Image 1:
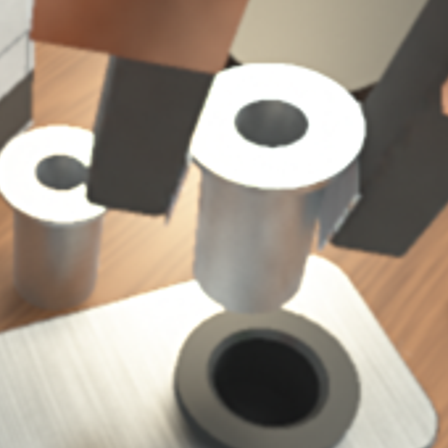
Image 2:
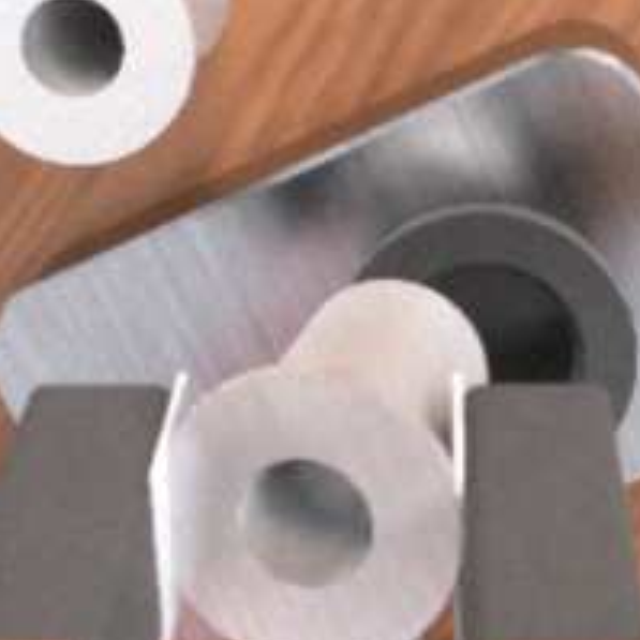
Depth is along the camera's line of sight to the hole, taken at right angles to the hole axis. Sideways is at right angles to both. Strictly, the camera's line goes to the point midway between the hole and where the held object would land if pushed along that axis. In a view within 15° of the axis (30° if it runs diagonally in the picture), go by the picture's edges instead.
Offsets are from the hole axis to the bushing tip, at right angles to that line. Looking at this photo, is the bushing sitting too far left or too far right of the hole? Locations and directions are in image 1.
It's sitting too far left.
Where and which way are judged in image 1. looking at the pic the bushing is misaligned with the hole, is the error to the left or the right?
to the left
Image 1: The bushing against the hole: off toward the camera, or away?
away
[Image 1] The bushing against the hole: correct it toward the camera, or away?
toward the camera
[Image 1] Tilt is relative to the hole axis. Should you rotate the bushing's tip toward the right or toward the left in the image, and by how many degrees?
Toward the left, 5°
